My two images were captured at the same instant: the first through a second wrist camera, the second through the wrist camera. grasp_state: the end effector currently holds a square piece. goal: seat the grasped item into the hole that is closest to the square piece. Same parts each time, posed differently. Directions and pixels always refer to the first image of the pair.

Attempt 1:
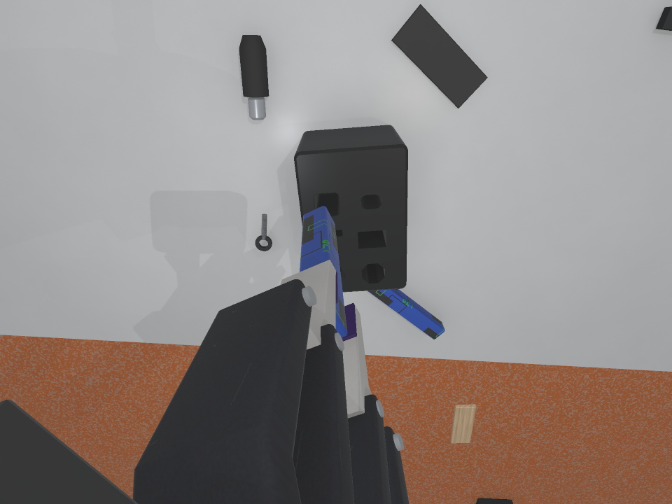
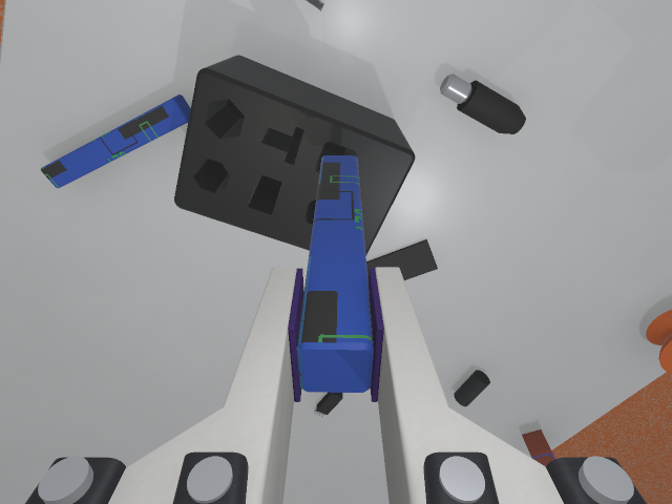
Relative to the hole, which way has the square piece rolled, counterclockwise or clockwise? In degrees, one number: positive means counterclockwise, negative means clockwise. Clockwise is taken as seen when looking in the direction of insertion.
21
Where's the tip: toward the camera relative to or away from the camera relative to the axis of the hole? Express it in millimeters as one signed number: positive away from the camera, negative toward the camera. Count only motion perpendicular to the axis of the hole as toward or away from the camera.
0.6
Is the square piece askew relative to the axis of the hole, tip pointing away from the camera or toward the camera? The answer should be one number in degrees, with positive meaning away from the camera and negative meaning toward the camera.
1
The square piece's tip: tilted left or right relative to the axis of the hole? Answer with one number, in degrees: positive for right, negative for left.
-3
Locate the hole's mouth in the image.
[326, 205]

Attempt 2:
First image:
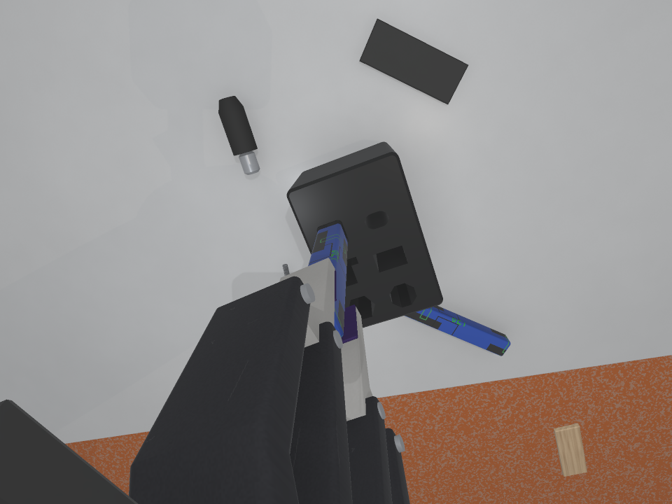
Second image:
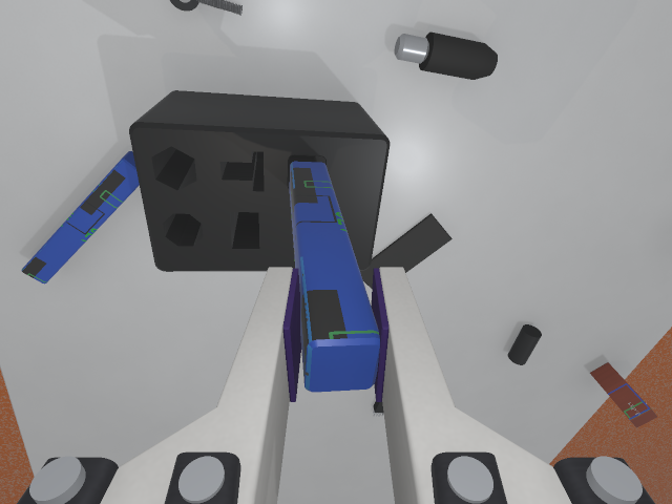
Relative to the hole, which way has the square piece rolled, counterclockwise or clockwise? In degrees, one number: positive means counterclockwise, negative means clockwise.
0
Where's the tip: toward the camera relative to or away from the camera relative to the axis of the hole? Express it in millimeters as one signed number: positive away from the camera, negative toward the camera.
-0.1
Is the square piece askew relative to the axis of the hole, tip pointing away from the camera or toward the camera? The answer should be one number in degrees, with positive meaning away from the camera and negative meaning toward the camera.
0
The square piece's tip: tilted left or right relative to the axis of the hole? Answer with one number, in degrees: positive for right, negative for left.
0
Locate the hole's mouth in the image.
[332, 235]

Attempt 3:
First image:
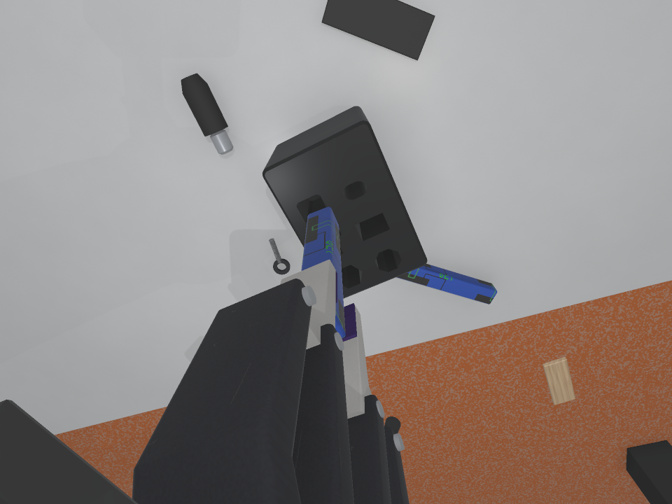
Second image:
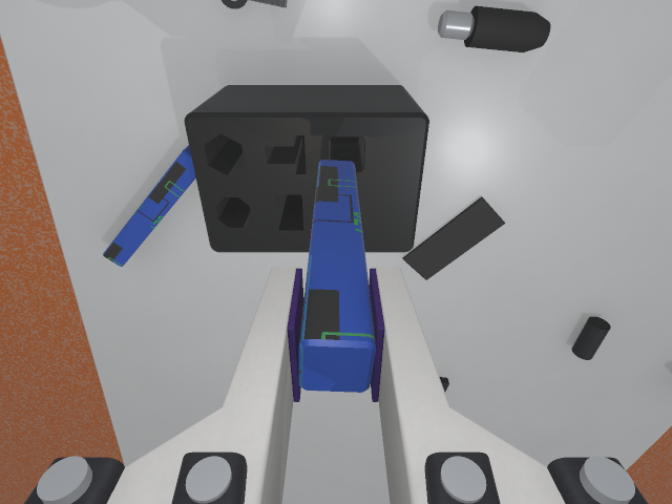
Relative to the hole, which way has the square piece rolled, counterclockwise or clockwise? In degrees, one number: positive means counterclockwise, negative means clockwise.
-3
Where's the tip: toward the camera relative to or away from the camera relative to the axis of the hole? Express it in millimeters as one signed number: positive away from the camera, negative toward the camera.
1.3
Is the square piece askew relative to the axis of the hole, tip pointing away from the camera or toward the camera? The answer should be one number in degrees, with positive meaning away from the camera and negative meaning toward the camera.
0
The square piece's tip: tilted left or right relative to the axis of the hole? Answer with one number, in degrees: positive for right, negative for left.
0
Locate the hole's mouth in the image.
[313, 209]

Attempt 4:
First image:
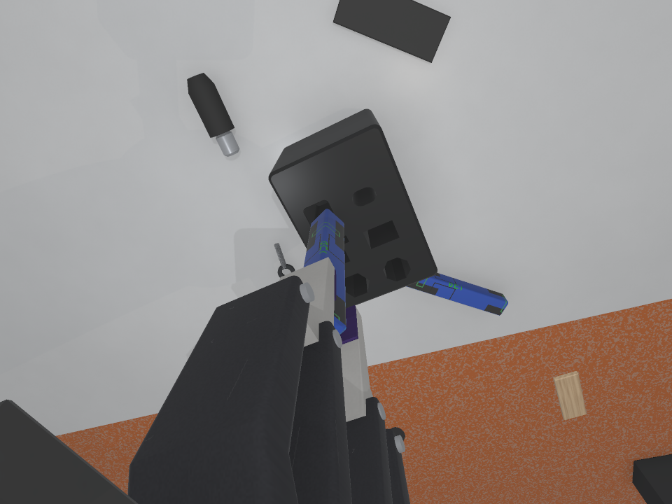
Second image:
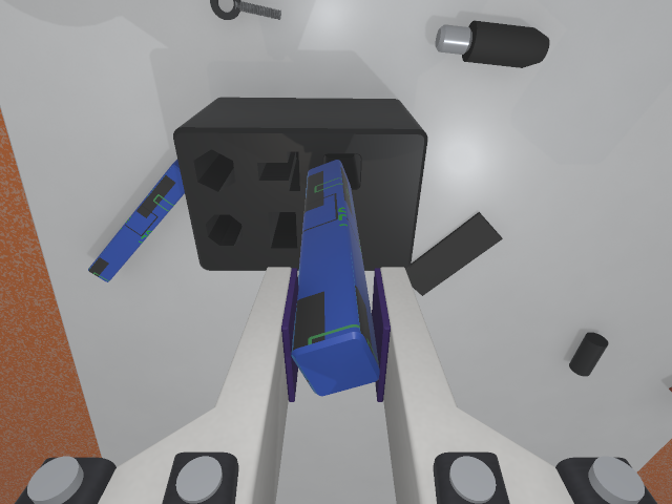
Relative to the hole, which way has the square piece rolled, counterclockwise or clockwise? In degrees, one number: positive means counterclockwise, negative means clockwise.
21
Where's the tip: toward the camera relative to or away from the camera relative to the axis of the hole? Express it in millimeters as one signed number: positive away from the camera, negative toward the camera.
3.1
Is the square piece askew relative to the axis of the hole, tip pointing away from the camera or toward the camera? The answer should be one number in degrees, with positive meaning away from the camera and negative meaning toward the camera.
1
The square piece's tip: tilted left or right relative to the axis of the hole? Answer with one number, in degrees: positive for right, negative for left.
0
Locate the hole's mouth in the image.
[320, 215]

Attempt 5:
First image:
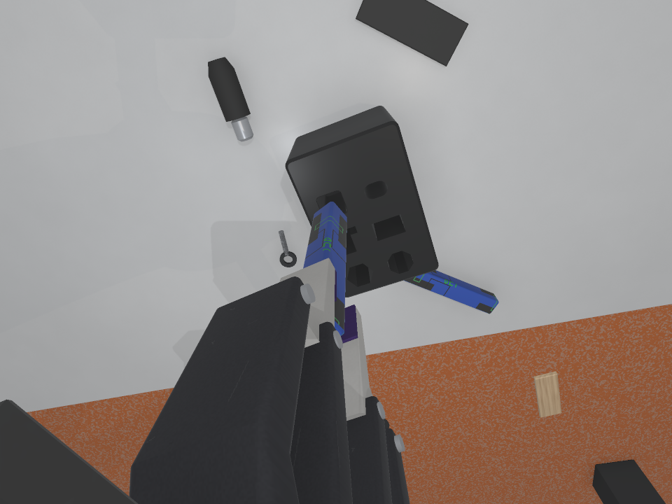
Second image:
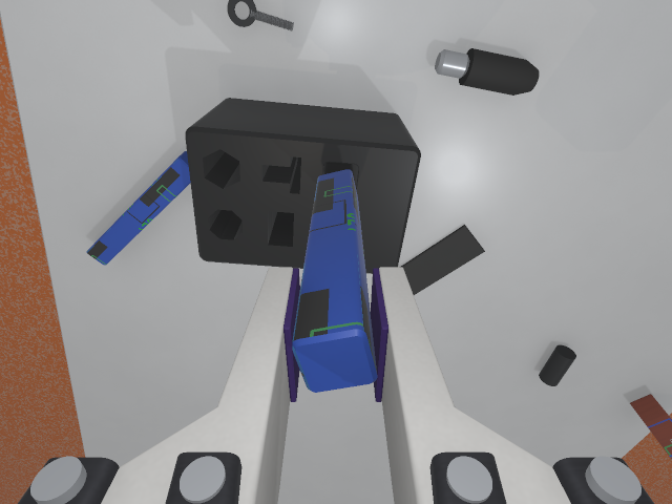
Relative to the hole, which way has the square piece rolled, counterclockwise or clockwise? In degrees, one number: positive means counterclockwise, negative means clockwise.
19
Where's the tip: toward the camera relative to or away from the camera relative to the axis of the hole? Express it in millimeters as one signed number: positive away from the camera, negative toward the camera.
1.4
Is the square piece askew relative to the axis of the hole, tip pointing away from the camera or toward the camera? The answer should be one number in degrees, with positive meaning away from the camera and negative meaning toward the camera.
-2
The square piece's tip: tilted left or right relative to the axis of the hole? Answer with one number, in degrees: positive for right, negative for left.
2
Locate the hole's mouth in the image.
[332, 205]
